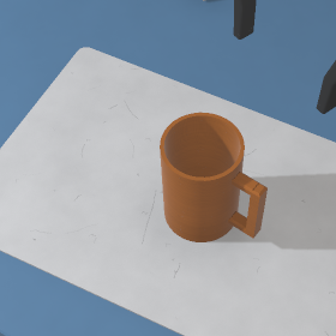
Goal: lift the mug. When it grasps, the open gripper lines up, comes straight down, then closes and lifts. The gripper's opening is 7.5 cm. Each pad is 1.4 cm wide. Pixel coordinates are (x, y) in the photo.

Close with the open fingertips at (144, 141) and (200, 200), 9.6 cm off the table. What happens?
It slips out as the fingers close.
